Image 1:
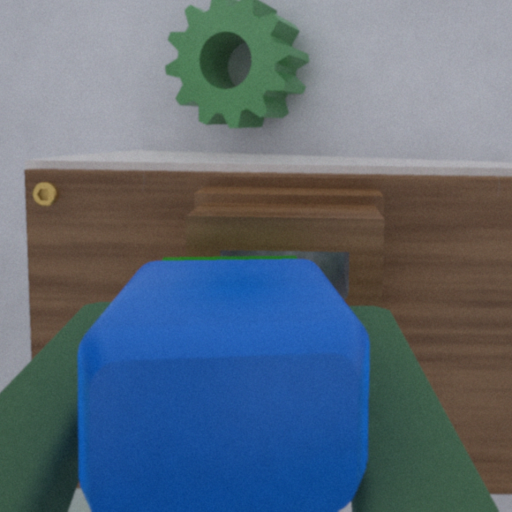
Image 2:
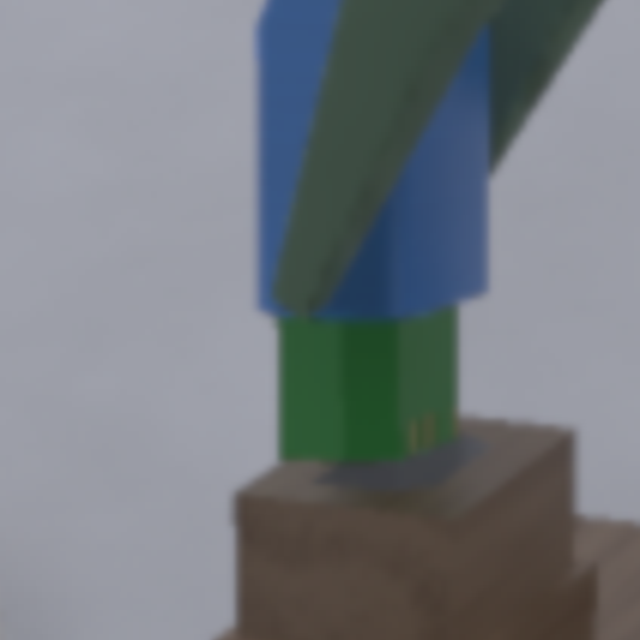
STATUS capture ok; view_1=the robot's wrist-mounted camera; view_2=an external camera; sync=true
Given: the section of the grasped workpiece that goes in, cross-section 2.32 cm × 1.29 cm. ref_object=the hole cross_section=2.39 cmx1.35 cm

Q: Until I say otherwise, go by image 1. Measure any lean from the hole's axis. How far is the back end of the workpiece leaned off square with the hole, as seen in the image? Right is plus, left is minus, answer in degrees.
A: 7°

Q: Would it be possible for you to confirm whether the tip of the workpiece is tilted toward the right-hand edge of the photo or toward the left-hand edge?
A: It is tilted toward the left-hand edge.

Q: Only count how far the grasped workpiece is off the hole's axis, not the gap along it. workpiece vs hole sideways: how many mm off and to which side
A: 9.0 mm, left

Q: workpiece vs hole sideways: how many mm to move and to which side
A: 9.0 mm, right

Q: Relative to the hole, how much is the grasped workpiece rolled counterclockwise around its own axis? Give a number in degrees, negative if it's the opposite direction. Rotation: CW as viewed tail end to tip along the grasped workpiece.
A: 0

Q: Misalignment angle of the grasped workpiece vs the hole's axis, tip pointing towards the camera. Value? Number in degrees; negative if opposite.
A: -6

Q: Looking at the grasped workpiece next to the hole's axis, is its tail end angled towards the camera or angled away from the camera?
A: Towards

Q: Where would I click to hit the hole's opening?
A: (284, 286)

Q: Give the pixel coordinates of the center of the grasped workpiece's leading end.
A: (230, 291)

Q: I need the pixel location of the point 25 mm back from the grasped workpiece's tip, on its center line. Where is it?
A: (229, 335)

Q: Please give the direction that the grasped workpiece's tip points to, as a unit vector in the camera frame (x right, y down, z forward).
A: [-0.14, -0.05, 0.99]

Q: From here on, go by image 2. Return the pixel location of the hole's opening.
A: (409, 459)

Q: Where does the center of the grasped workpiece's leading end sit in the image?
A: (375, 447)

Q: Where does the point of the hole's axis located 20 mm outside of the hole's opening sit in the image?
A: (409, 290)

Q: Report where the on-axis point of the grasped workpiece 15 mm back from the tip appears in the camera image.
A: (374, 314)

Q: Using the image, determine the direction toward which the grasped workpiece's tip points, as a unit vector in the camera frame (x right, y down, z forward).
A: [-0.01, 0.99, 0.10]

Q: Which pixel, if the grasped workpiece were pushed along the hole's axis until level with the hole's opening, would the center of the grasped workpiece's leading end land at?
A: (375, 483)

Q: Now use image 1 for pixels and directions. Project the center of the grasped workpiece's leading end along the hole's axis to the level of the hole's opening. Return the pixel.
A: (233, 285)

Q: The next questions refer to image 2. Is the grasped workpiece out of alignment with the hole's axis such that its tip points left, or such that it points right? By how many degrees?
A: 0 degrees
